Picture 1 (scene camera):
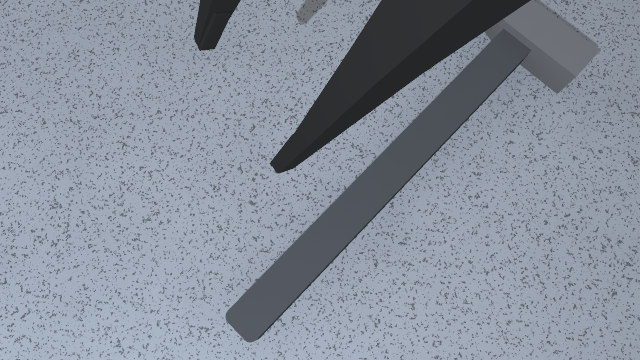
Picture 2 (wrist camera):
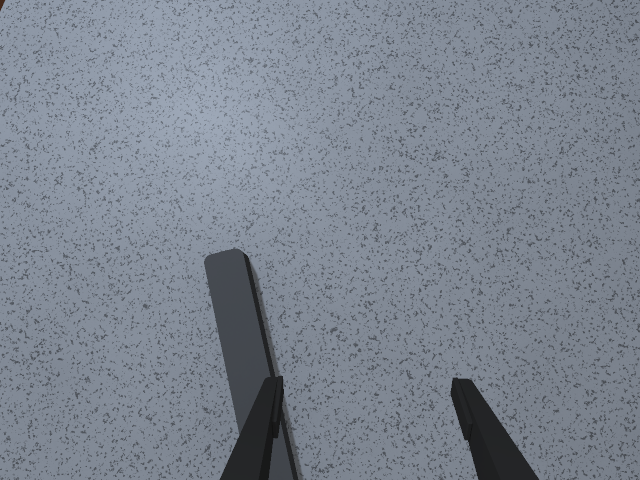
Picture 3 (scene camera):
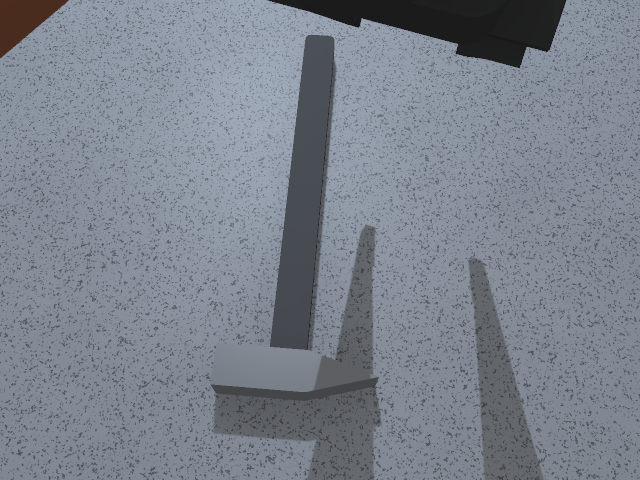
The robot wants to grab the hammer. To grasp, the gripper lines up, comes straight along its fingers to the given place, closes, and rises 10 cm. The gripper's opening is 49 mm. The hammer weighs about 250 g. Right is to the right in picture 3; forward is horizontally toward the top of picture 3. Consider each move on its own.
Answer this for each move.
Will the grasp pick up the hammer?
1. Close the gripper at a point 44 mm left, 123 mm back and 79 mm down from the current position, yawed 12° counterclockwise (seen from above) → Yes
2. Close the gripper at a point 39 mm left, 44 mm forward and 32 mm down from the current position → No
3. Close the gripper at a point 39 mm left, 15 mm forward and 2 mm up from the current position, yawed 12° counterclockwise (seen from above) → No
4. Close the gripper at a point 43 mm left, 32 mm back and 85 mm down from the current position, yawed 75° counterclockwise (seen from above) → No
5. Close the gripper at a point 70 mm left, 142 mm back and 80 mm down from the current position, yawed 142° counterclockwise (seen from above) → No
